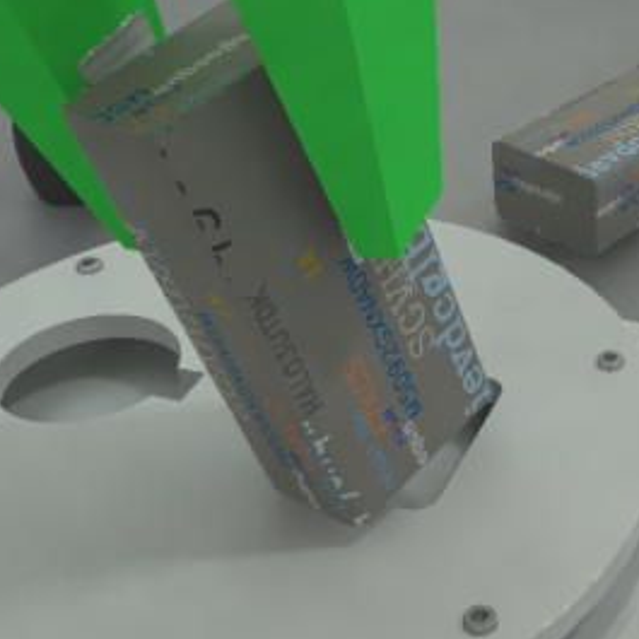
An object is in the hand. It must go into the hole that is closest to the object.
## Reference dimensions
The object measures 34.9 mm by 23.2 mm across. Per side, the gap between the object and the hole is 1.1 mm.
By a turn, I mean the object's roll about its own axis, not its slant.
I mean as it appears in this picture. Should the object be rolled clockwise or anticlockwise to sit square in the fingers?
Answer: anticlockwise
